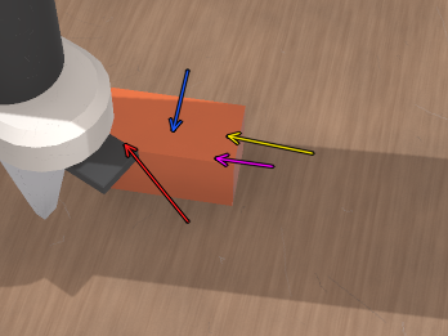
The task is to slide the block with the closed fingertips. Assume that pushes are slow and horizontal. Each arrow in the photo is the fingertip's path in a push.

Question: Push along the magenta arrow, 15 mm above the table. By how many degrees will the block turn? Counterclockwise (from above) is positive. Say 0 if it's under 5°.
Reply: 0
